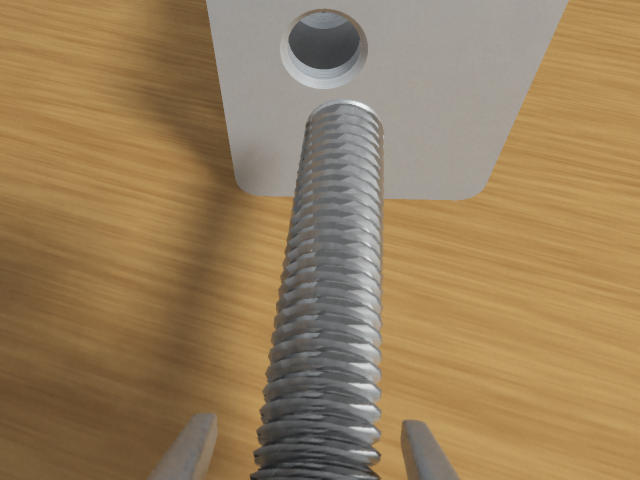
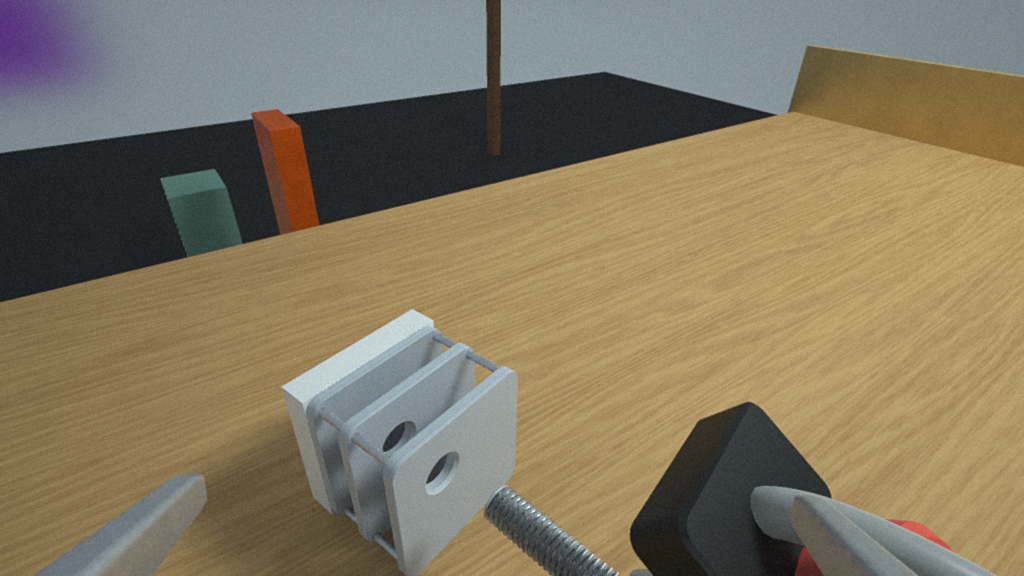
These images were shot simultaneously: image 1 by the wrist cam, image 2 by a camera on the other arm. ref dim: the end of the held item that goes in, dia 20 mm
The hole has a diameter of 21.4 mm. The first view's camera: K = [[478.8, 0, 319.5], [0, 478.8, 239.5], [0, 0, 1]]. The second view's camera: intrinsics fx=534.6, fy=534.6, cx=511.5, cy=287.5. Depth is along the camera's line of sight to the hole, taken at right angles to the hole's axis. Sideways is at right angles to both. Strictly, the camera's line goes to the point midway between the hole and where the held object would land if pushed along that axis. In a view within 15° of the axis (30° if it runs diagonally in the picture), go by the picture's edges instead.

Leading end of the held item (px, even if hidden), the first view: [344, 129]
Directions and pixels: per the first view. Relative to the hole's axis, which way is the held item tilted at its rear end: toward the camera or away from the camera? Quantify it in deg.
Toward, 1°
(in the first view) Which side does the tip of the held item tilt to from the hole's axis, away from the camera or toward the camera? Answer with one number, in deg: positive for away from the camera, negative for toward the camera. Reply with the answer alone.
+1
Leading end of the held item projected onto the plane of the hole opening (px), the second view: [449, 467]
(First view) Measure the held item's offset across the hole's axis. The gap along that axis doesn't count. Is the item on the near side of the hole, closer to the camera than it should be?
No
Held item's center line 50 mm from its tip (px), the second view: [575, 567]
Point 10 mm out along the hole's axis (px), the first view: [324, 72]
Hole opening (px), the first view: [324, 51]
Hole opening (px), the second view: [443, 473]
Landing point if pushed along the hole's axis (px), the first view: [341, 54]
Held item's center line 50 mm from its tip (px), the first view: [329, 304]
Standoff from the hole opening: 32 mm
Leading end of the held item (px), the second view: [496, 501]
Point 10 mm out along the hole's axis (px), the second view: [456, 483]
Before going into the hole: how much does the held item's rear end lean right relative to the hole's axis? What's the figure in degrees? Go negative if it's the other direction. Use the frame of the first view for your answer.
-5
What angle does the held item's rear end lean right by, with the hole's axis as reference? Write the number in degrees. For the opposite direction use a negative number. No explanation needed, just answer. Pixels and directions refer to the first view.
-5
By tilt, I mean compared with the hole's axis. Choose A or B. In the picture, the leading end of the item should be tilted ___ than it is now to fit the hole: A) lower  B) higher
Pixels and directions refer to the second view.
A
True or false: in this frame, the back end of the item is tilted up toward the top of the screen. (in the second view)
False
